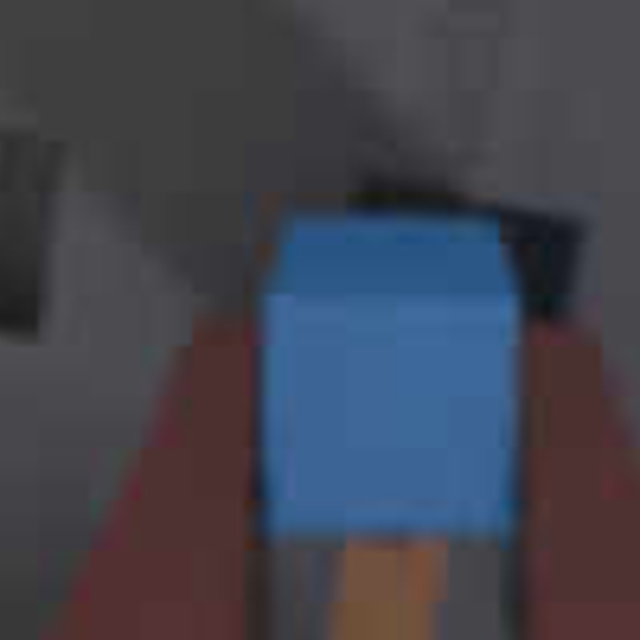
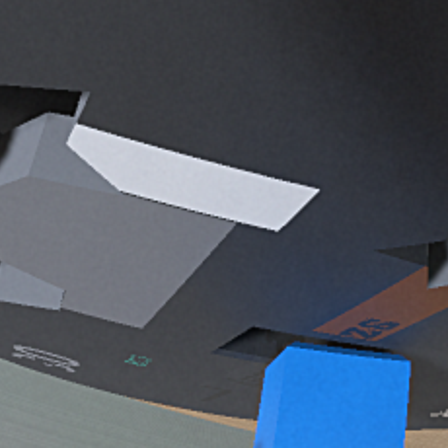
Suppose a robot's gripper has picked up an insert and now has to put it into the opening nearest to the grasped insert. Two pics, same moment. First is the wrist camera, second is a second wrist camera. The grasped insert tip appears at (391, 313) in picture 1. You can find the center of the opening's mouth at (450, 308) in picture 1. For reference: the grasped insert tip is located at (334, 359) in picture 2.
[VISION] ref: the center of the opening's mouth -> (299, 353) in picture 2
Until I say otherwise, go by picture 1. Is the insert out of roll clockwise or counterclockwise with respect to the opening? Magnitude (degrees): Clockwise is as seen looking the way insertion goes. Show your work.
Across its leading end, its midline runs from (306, 312) to (476, 314)
Matched to the opening, that would run from (307, 299) to (475, 327)
So it's rolled about 9° counterclockwise
Answer: counterclockwise, 9°

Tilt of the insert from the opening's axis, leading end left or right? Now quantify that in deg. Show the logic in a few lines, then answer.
Leading end at (391, 313)
30 mm back along its center line: (390, 413)
If it were straight, that would be at (381, 411)
The difference has a component of 9.5 px right
At about 15.68 px/mm, that's 9.5 / 15.68 = 0.6 mm
Its rear end leans asin(0.6 / 30) = 1° that way, so its leading end points left
Answer: left, 1°

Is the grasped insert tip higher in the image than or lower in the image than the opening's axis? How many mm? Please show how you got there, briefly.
Leading end at (391, 313), opening at (450, 308)
Gap along the axis ≈ 0.3 mm
Pushed straight in, it lands at (391, 312)
Its miss has a component of 3.6 px toward the bottom of the picture
Scale that way ≈ 12.22 px/mm
Offset = 3.6 / 12.22 = 0.3 mm
Answer: lower, 0.3 mm
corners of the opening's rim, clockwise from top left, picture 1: (359, 180), (581, 220), (538, 433), (322, 395)
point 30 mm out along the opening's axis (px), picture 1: (455, 405)
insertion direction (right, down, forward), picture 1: [0.00, -0.27, 0.96]
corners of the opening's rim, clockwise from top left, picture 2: (216, 353), (256, 328), (391, 350), (333, 373)
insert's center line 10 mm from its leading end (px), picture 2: (326, 431)
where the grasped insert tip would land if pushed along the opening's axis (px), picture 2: (334, 357)
